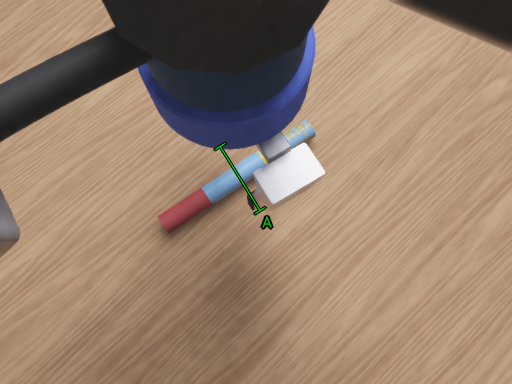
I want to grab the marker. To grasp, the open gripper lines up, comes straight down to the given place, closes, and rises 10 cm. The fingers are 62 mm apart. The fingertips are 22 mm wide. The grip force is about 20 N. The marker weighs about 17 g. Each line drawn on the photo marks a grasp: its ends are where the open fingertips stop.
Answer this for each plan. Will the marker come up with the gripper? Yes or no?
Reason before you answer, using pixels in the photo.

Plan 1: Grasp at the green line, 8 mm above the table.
Open fingertips: [220, 146] and [260, 210]
Way in: clear.
The fingers overlap it by 8 mm from their tips.
Width at the pads: 16 mm
Once gripped, the pads press on it about 5° from head-on.
Weight: about 17 g
Center of mass: [238, 175], 0 mm horizontally from the middle of where it's gripped
The pads can hold that.
Answer: Yes
